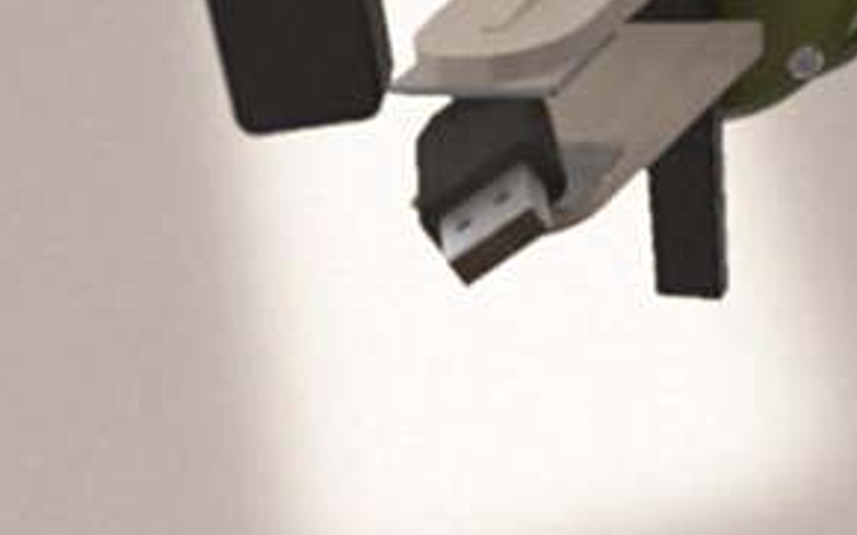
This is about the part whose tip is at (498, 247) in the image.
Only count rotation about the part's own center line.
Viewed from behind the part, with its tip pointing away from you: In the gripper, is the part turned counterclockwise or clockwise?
Clockwise
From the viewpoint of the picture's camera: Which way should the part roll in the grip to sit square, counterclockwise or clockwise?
Clockwise
